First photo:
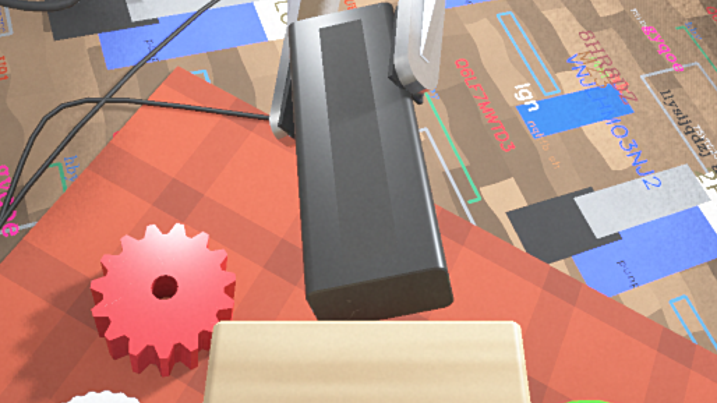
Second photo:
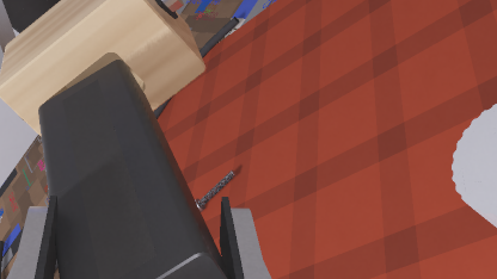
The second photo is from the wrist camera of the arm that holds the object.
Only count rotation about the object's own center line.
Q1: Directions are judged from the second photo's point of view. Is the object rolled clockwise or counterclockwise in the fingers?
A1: Counterclockwise
